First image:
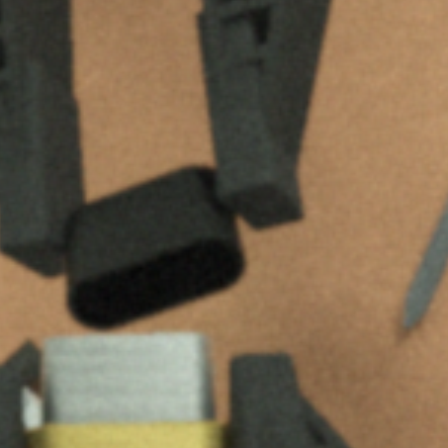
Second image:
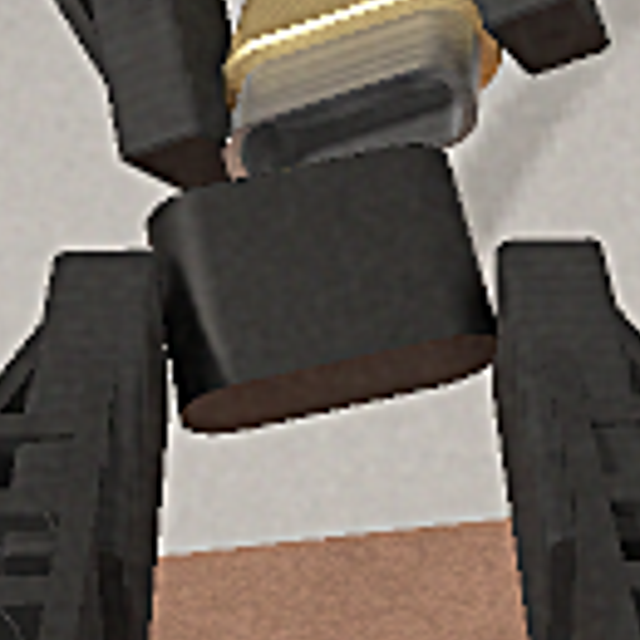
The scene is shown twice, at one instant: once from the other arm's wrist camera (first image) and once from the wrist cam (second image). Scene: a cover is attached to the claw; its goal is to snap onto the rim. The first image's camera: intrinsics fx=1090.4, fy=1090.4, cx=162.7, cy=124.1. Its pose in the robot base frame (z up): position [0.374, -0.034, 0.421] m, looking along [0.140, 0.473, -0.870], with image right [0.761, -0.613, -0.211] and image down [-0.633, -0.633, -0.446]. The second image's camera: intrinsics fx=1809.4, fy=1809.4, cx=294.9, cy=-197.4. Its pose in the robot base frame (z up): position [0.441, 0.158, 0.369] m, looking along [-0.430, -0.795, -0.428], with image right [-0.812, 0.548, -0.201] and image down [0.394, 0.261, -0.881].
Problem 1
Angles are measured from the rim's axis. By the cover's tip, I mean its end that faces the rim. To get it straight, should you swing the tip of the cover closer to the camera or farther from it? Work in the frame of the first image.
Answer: farther
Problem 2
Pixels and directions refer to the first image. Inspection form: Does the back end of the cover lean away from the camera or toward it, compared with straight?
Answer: The back end leans 36.7° away from the camera.
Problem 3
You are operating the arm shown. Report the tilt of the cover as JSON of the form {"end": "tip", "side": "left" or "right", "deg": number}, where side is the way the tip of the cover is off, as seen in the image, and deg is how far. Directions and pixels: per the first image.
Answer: {"end": "tip", "side": "right", "deg": 3.3}
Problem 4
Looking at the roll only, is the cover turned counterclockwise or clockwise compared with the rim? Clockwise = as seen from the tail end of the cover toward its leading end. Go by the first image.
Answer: clockwise
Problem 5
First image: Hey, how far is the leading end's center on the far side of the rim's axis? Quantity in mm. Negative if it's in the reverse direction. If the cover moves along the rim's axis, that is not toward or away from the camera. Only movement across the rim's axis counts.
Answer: 0
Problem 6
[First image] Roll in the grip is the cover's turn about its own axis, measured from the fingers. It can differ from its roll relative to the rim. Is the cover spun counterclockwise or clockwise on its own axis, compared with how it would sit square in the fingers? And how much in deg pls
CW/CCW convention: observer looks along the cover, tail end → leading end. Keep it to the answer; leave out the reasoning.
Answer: counterclockwise, 0.5 deg
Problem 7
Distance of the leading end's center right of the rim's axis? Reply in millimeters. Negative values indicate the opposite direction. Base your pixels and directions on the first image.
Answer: 4
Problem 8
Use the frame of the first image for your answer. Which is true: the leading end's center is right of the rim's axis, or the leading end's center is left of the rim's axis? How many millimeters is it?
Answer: right, 4 mm
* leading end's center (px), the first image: (155, 284)
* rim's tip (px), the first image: (127, 340)
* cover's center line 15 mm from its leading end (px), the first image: (148, 225)
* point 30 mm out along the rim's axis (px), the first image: (125, 154)
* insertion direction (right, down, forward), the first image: [0.02, 0.94, -0.35]
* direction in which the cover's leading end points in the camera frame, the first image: [0.08, 0.54, -0.84]
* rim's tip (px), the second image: (350, 135)
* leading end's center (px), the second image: (298, 193)
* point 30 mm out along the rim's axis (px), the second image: (321, 322)
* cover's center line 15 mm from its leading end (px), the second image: (333, 345)
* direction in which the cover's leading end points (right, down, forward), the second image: [-0.21, -0.78, 0.59]
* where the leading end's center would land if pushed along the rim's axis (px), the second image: (307, 146)
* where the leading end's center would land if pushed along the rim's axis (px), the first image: (157, 339)
